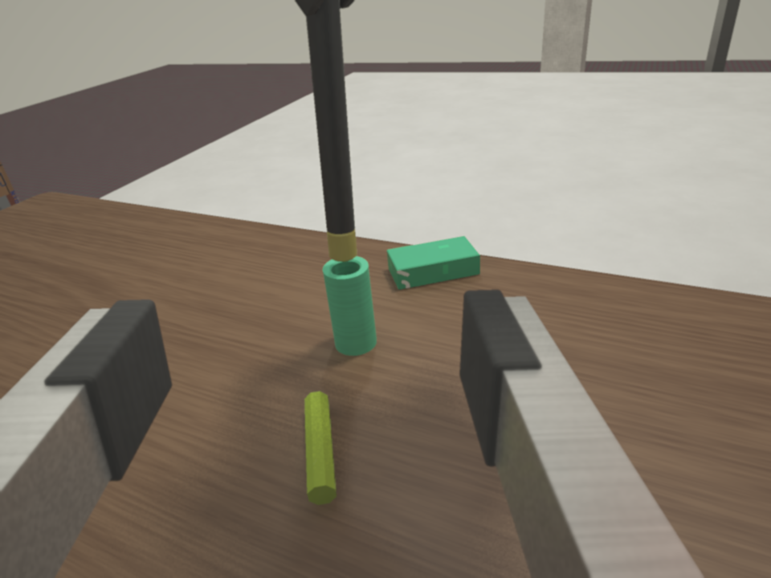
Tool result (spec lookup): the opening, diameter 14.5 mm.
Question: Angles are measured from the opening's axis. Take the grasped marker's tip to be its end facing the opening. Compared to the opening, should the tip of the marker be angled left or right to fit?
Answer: Right.

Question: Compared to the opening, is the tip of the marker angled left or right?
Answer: Left.

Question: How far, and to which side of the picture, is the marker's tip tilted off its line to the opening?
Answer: 3° to the left

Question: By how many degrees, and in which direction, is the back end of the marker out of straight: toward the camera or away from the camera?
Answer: 3°, away from the camera
